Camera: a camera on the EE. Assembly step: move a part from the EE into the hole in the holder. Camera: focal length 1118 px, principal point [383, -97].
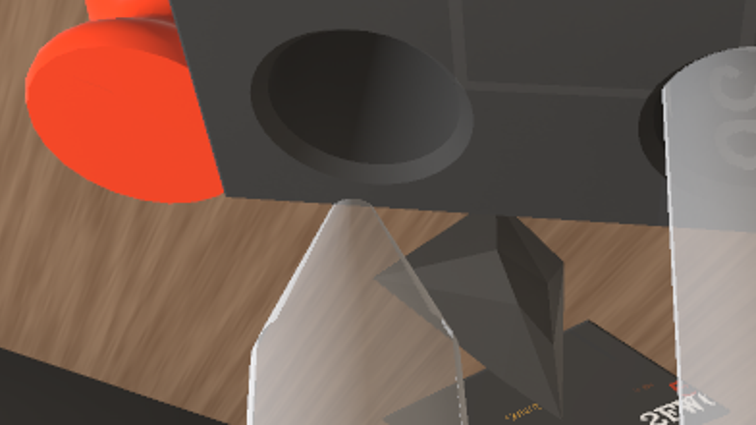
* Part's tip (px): [352, 214]
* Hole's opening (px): [360, 111]
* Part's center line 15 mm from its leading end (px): [354, 310]
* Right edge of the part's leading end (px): [374, 216]
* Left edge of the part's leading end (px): [329, 212]
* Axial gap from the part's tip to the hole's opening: 12 mm
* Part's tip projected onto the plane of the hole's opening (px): [367, 144]
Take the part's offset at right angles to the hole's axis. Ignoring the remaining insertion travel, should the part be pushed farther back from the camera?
No.
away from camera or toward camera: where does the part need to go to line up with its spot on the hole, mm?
toward camera, 7 mm
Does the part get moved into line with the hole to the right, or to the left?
left
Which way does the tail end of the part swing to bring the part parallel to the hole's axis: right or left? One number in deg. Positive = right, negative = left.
-10
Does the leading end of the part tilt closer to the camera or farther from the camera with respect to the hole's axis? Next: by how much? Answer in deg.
7° farther
